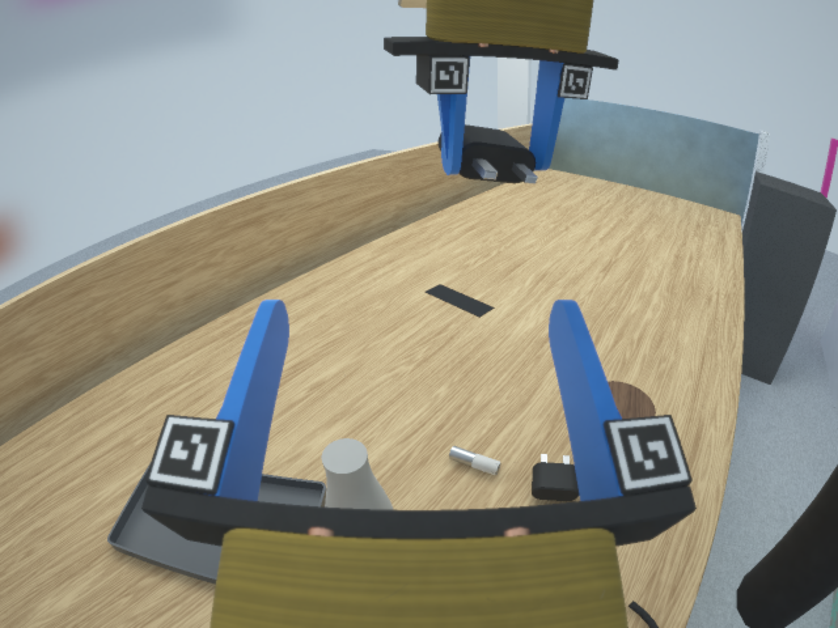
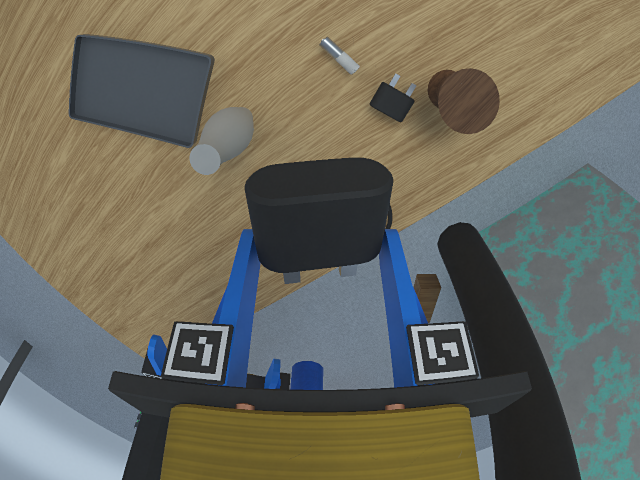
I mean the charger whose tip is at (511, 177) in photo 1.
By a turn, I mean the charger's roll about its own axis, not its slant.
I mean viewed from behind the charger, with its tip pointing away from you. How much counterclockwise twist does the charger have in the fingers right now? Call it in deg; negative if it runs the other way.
8.9
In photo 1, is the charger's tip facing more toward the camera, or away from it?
Toward
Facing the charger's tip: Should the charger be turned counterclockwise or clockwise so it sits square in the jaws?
Counterclockwise
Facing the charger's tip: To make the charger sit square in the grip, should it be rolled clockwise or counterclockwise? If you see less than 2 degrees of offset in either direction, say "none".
Counterclockwise
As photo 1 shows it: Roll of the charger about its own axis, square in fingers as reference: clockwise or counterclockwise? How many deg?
8.9 degrees clockwise
